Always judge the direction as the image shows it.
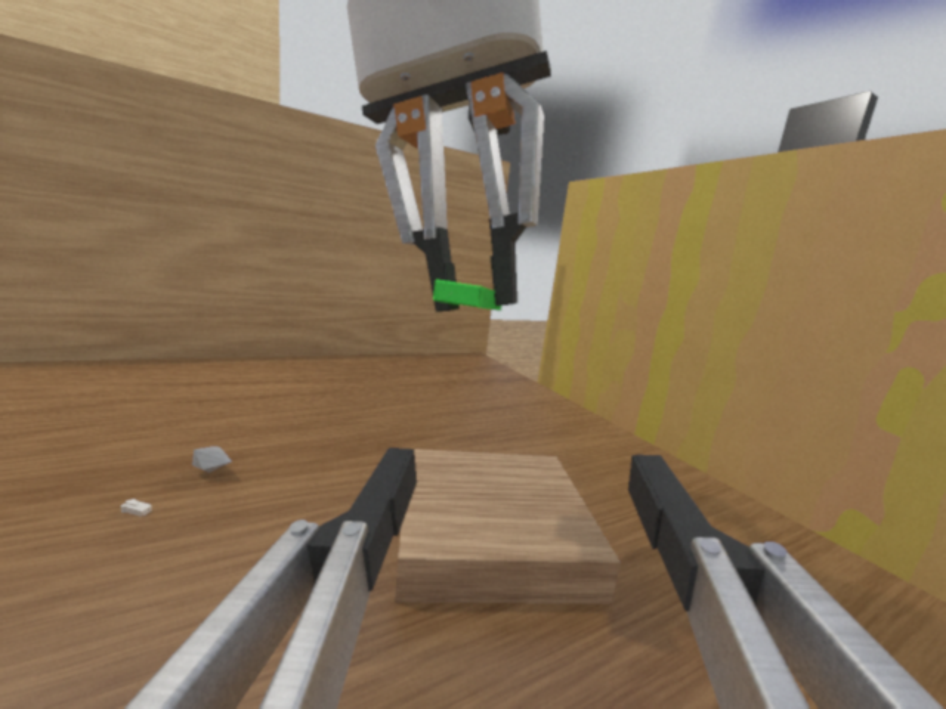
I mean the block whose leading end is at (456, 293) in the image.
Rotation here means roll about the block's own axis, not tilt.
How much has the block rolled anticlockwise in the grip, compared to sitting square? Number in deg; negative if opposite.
-13.9
